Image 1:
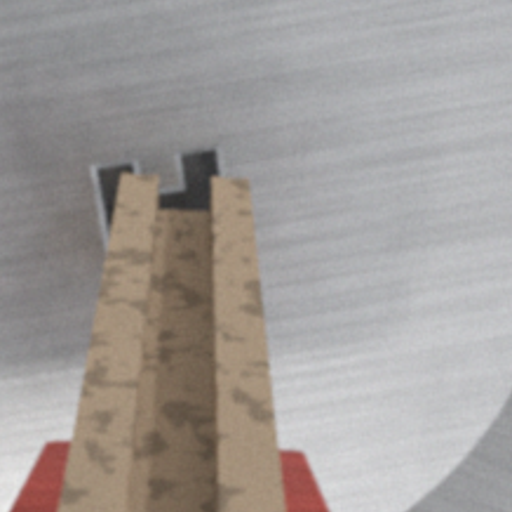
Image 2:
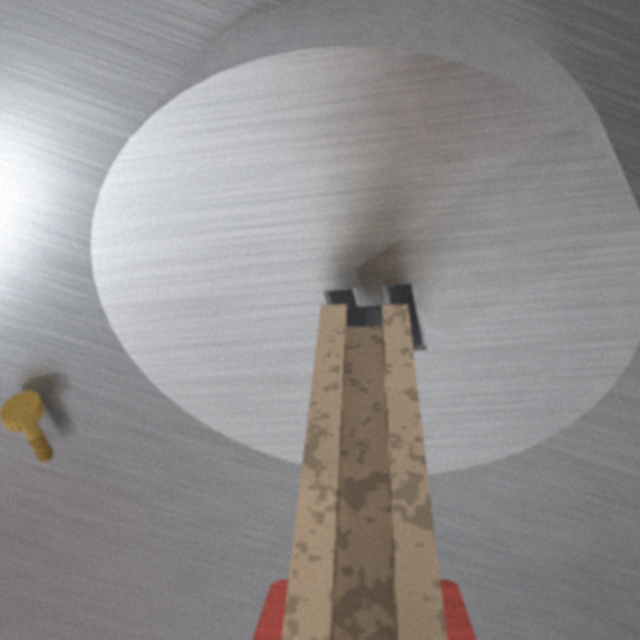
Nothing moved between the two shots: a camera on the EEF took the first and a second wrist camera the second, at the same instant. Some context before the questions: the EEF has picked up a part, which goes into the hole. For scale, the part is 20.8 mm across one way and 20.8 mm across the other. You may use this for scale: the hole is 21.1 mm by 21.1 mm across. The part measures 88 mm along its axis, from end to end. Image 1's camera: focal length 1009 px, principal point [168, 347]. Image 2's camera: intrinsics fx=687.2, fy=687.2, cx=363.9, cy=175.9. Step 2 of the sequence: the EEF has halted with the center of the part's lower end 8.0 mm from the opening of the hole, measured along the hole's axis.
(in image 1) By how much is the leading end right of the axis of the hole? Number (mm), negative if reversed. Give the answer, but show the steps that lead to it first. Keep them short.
Leading end at [183, 233], hole at [166, 219]
Gap along the axis ≈ 8.0 mm
Pushed straight in, it lands at [179, 224]
Its miss has a component of 13.5 px right
Scale that way ≈ 5.65 px/mm
Offset = 13.5 / 5.65 = 2.4 mm
=> 2.4

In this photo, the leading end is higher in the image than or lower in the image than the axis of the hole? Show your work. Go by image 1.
Leading end at [183, 233], hole at [166, 219]
Gap along the axis ≈ 8.0 mm
Pushed straight in, it lands at [179, 224]
Its miss has a component of 4.9 px down in the image
Scale that way ≈ 5.63 px/mm
Offset = 4.9 / 5.63 = 0.9 mm
=> lower

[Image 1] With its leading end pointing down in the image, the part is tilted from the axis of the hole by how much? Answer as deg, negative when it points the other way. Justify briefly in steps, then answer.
Leading end at [183, 233]
50 mm back along its center line: [176, 396]
If it were straight, that would be at [215, 314]
The difference has a component of 85.0 px down in the image
At about 7.67 px/mm, that's 85.0 / 7.67 = 11.1 mm
Its rear end leans asin(11.1 / 50) = 13° that way, so its leading end points up in the image
=> -13

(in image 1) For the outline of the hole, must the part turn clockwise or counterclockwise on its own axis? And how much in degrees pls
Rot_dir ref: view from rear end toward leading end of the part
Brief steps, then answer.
Across its leading end, its midline runs from [124, 231] to [241, 235]
Matched to the hole, that would run from [125, 240] to [241, 226]
So it's rolled about 10° clockwise
=> counterclockwise, 10 deg

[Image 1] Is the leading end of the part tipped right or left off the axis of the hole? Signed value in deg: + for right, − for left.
5
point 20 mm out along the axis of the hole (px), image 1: [174, 243]
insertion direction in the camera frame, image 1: [-0.07, -0.30, 0.95]
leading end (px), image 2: [364, 341]
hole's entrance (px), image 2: [376, 321]
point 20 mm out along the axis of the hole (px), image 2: [370, 382]
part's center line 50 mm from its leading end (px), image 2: [364, 500]
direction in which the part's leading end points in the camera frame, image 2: [0.00, -0.33, 0.94]
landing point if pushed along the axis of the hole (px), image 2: [367, 318]
